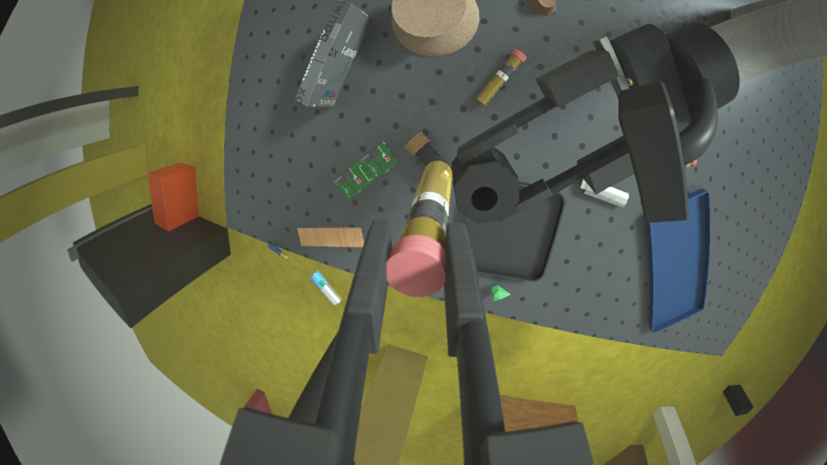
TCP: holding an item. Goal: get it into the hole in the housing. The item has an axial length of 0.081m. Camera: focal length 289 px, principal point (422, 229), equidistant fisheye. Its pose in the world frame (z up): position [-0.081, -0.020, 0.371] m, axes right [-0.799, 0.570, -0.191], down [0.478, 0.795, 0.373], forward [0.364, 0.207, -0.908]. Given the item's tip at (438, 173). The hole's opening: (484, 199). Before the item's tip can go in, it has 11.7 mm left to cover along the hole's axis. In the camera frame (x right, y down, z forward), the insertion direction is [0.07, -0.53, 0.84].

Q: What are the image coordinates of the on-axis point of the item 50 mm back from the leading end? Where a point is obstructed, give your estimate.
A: (427, 221)
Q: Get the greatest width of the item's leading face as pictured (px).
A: 25 px
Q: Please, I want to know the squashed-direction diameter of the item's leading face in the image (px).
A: 23 px
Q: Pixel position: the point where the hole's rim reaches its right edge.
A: (497, 197)
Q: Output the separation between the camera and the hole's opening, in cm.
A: 17.5 cm
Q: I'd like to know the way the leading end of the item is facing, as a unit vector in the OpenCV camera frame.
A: [0.13, -0.53, 0.84]
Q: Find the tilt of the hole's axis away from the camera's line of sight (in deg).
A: 27°
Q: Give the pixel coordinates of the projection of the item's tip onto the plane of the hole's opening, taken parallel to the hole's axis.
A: (438, 166)
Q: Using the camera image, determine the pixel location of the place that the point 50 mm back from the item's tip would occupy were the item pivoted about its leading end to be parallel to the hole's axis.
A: (435, 221)
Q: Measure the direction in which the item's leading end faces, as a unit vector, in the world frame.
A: [-0.05, -0.18, -0.98]
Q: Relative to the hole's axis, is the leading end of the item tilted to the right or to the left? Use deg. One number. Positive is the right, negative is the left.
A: 4
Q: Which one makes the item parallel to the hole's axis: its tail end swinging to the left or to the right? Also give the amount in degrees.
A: right, 4°
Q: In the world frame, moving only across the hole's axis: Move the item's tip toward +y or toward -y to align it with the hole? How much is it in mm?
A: +y, 31.8 mm
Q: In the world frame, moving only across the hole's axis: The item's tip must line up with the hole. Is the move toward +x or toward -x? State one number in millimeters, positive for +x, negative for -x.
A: -10.6
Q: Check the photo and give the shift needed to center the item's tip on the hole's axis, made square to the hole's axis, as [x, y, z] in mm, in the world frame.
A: [-10.6, 31.8, -6.8]
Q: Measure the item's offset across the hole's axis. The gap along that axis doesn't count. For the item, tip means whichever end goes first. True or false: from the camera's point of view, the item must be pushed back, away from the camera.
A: True
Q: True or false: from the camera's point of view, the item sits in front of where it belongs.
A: True
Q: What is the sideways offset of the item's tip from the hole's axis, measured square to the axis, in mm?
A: 34.3 mm
